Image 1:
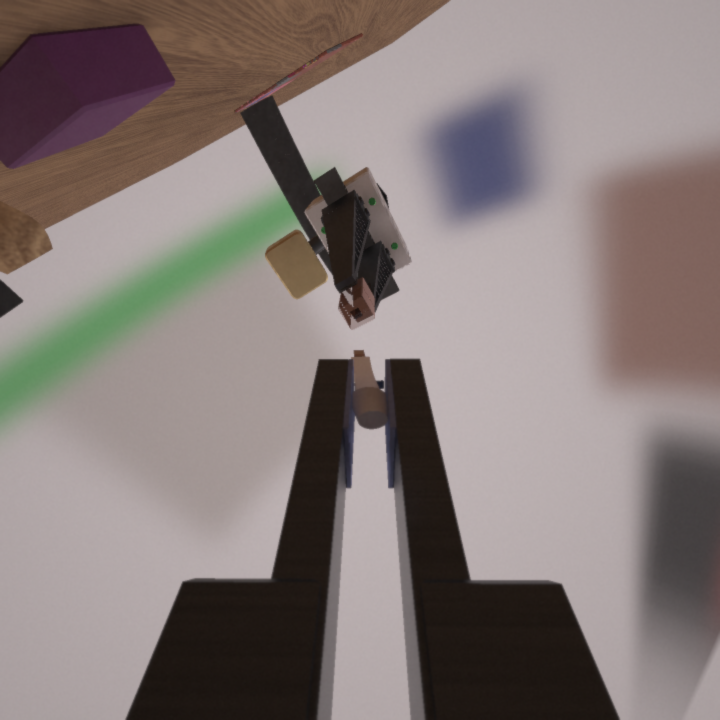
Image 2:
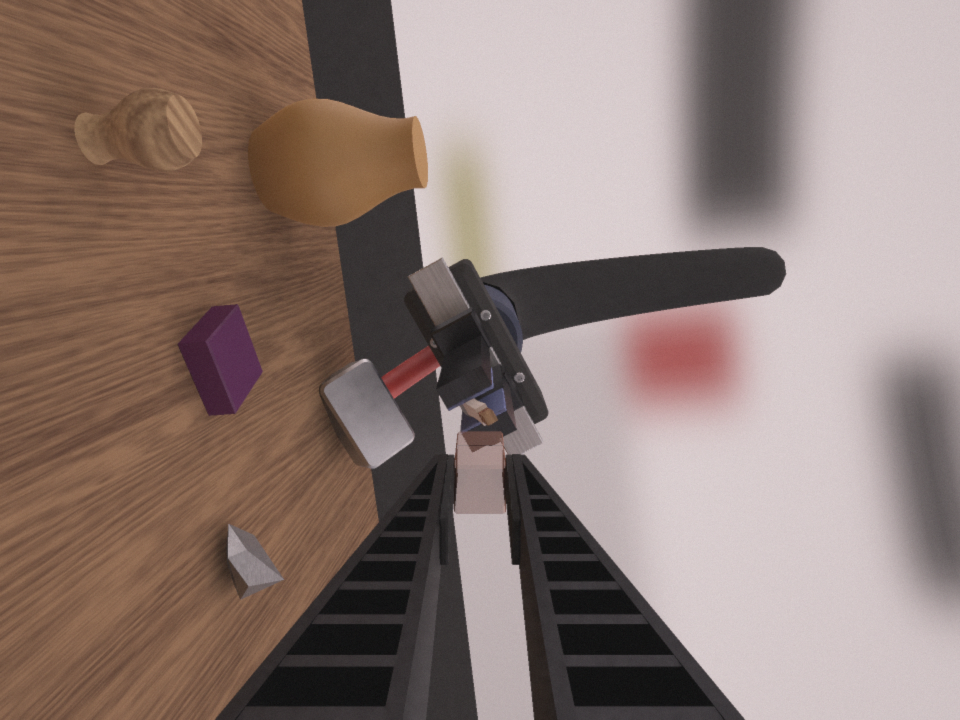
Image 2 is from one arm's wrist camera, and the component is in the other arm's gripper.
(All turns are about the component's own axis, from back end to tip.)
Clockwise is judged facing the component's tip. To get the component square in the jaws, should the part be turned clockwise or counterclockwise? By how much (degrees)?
counterclockwise, 1 deg

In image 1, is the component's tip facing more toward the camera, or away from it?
away

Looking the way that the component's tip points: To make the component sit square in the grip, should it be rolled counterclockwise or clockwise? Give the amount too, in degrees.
clockwise, 1 deg
